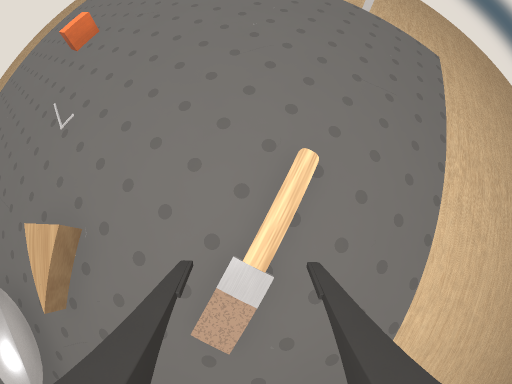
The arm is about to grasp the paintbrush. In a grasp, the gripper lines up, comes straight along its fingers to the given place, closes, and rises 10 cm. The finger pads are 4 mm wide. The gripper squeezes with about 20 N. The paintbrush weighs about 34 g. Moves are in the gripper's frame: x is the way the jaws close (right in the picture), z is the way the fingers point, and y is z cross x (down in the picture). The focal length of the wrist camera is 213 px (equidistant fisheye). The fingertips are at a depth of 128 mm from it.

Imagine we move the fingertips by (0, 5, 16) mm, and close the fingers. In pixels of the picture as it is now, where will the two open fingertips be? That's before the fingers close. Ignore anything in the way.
(198, 255) and (300, 257)

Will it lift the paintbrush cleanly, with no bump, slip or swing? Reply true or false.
false

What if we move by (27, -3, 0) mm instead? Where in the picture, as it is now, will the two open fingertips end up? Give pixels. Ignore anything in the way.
(234, 260) and (345, 257)

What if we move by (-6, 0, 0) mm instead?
(184, 262) and (297, 264)

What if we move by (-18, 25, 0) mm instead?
(173, 288) and (275, 293)
